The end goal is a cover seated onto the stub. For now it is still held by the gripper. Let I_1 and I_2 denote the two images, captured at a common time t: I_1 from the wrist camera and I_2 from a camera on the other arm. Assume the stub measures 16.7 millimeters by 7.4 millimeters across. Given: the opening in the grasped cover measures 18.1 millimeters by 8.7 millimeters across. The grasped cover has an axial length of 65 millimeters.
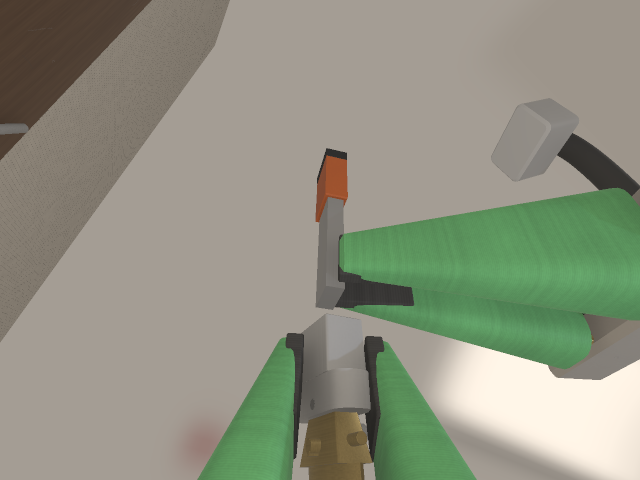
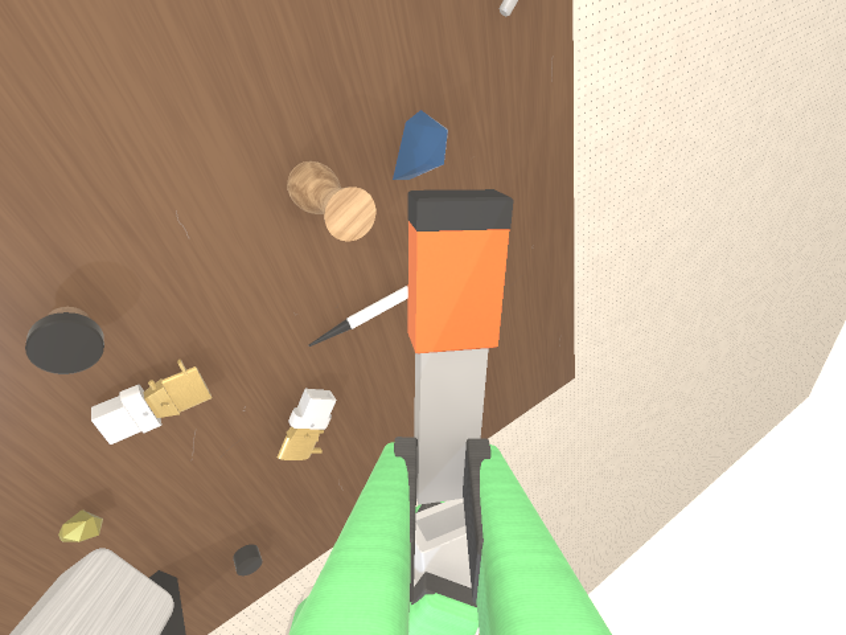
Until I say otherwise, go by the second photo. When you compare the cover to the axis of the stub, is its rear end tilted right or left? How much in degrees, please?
6° right
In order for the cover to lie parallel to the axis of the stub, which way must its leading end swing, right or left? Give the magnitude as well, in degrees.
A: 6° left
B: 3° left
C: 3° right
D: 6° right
D
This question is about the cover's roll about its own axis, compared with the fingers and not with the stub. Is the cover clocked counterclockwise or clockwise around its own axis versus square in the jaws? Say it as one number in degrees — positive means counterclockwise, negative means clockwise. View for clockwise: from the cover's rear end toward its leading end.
-25
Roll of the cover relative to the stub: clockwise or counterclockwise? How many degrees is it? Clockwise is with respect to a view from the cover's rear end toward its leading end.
12° clockwise
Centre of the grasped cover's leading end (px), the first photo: (328, 327)
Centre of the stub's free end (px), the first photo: (329, 298)
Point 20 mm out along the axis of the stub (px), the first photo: (328, 347)
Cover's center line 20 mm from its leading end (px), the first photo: (330, 384)
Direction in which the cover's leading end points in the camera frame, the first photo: [-0.02, -0.82, 0.57]
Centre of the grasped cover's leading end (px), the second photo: (448, 519)
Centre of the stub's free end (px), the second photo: (443, 491)
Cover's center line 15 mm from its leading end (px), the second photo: (451, 557)
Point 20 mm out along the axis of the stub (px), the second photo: (441, 540)
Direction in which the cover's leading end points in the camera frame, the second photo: [-0.08, -0.93, -0.35]
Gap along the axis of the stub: 11.6 mm
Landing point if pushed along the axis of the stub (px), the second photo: (449, 490)
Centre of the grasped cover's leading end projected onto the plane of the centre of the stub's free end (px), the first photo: (328, 300)
